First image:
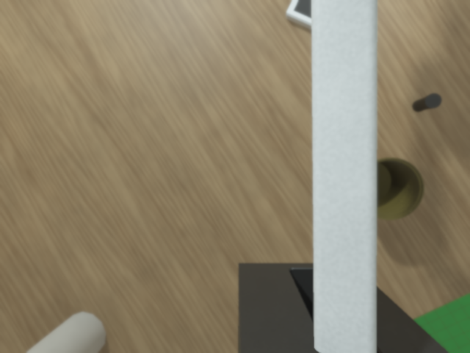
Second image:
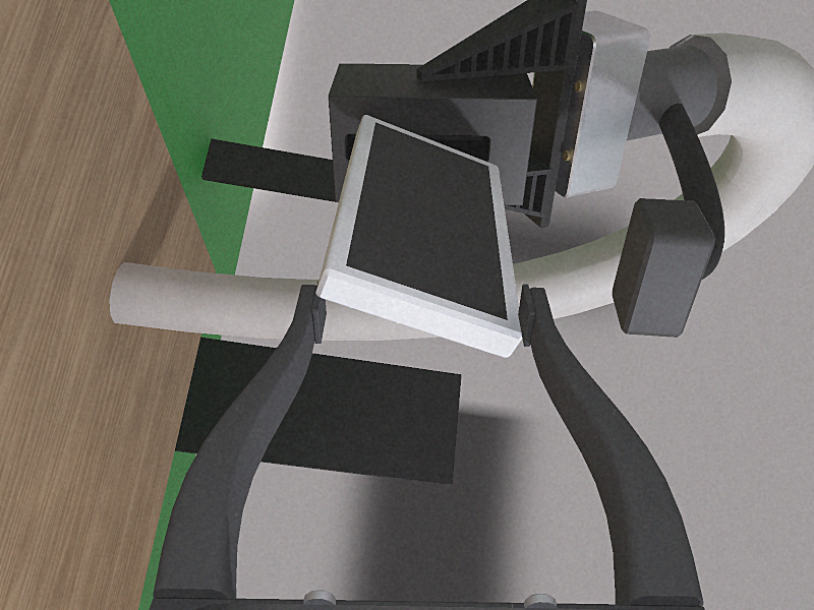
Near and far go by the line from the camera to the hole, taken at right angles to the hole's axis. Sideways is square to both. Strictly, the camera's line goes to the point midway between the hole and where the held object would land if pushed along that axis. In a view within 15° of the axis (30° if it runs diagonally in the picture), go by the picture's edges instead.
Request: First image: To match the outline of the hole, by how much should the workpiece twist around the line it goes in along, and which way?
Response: Anticlockwise, 21°.
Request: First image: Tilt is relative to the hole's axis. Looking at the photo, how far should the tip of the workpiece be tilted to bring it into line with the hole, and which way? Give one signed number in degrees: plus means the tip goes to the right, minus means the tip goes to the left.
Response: -2°
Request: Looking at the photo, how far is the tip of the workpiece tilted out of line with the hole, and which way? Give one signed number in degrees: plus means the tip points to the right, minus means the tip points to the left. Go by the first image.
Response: 2°
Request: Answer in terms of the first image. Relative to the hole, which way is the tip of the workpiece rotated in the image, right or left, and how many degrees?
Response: Right, 2 degrees
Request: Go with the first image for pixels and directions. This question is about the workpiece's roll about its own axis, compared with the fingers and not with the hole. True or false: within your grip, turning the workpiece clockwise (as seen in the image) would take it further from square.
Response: True
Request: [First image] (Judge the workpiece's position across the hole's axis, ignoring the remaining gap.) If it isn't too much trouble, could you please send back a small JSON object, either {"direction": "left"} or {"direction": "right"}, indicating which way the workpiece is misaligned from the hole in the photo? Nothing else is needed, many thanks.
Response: {"direction": "right"}
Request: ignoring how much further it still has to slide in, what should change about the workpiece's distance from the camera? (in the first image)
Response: make it farther
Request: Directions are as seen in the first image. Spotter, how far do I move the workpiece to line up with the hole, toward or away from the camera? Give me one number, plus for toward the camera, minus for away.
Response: -3 mm
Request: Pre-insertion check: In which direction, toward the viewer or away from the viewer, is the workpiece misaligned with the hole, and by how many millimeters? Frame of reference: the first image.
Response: Toward the viewer, 3 mm
